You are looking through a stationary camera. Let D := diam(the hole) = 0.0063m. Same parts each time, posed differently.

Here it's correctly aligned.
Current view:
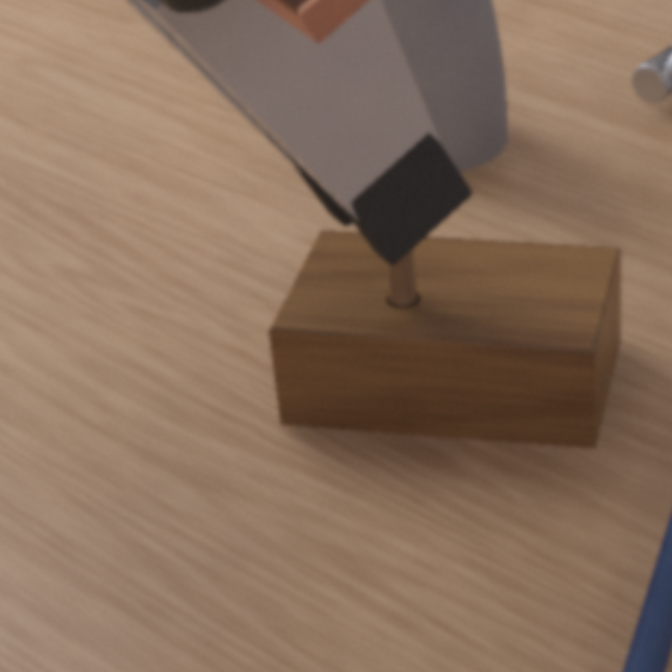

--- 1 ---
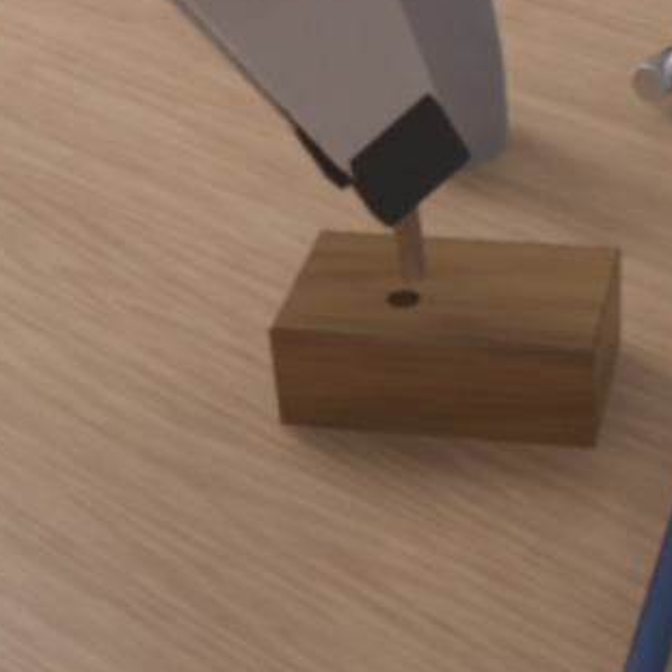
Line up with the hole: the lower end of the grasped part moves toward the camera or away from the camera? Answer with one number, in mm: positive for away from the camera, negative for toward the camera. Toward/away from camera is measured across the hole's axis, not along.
+4.4
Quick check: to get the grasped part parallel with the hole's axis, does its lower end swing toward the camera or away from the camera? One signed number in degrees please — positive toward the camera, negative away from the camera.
-9
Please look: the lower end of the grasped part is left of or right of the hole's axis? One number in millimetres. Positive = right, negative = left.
+2.1
